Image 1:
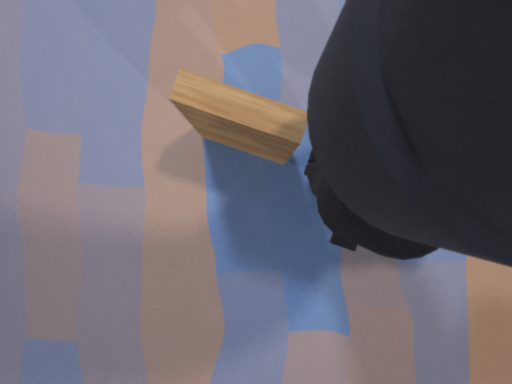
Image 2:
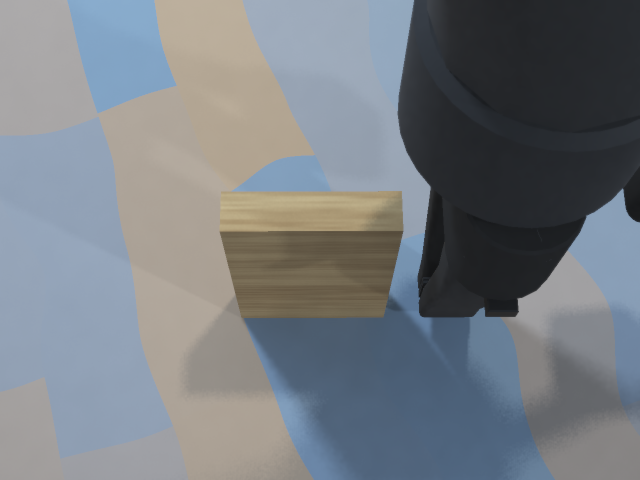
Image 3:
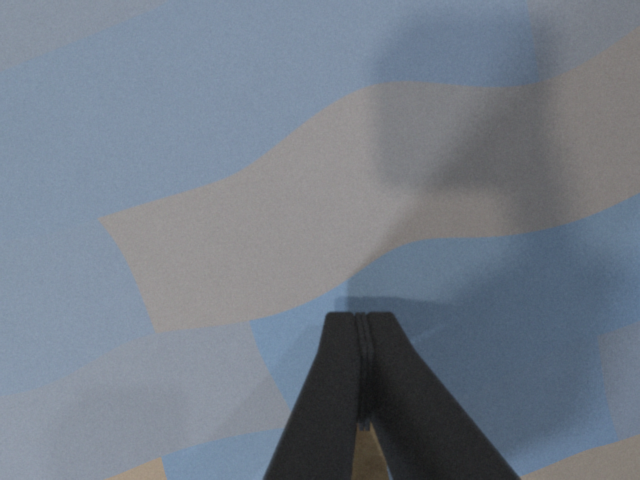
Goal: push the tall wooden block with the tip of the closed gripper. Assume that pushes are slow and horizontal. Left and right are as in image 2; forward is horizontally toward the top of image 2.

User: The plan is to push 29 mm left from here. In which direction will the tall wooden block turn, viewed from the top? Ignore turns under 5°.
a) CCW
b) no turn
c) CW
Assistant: b
